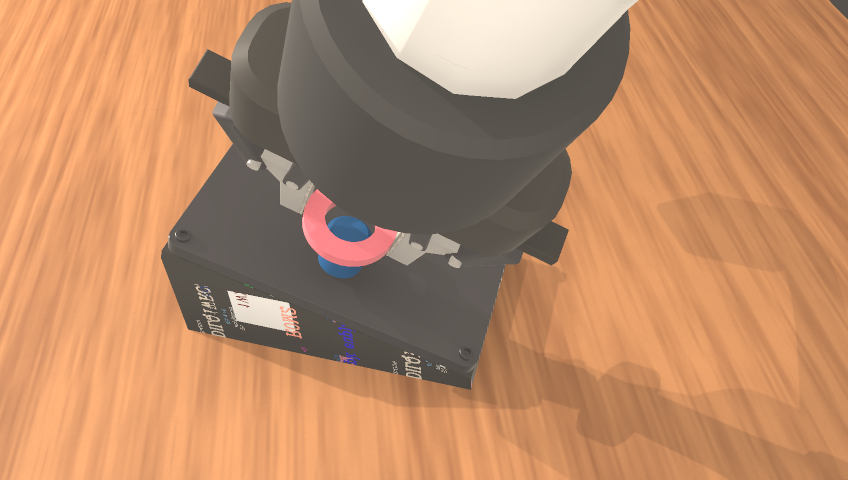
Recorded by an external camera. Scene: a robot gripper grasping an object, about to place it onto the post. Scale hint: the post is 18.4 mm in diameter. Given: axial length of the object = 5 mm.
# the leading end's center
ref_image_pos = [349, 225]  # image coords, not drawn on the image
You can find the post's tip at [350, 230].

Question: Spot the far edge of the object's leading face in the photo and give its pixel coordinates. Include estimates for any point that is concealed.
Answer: [361, 189]

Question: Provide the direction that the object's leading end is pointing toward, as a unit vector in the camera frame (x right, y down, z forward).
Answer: [-0.24, 0.51, 0.82]

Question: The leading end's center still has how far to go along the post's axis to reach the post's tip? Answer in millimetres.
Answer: 3 mm

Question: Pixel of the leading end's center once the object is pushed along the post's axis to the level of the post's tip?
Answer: [347, 230]

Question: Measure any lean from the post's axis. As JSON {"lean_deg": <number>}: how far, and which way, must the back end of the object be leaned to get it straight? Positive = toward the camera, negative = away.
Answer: {"lean_deg": -8}

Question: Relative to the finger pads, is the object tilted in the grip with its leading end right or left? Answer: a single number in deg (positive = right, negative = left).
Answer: 5

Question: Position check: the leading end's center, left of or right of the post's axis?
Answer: Left

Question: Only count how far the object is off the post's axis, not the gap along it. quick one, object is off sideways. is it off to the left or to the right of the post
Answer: to the left

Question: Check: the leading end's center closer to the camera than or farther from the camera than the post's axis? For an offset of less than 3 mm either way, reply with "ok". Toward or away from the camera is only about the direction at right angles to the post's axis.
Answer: ok
